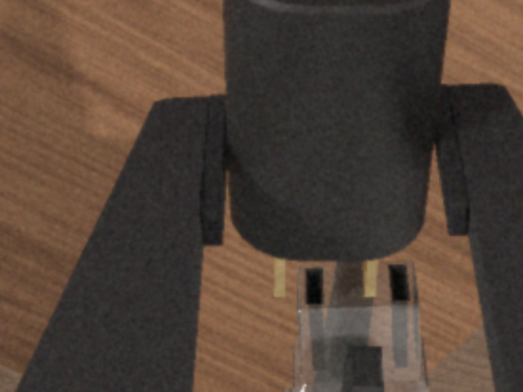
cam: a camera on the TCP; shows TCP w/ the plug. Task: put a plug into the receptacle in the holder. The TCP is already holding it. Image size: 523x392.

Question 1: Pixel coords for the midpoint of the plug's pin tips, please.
[324, 281]

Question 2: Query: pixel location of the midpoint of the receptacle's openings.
[356, 284]

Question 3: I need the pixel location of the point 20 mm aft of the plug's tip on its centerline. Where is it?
[328, 182]

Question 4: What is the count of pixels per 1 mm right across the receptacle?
6.7

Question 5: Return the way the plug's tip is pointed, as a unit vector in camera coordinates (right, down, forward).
[-0.01, 0.77, 0.64]

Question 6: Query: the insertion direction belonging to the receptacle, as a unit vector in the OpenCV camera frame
[0.06, 0.81, 0.58]

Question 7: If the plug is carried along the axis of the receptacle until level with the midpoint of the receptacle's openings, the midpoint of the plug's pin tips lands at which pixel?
[325, 313]

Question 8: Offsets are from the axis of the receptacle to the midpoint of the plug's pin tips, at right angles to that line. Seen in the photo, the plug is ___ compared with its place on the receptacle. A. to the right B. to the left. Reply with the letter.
B

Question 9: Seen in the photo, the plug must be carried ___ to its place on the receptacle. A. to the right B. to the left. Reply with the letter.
A

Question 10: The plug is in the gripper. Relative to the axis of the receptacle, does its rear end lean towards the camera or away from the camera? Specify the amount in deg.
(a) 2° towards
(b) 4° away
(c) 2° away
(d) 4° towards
d

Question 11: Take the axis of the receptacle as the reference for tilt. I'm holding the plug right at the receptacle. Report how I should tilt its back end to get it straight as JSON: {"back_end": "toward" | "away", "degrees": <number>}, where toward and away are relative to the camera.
{"back_end": "away", "degrees": 4}

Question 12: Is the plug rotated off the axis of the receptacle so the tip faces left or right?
Left

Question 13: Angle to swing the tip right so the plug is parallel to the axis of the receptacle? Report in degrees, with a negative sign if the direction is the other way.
+4

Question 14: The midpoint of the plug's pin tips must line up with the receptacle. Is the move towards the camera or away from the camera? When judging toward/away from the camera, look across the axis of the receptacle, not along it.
Away

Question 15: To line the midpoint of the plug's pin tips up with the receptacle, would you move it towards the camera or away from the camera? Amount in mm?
5.6 mm away

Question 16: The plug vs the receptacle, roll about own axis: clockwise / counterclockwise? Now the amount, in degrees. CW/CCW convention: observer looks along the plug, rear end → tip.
0°
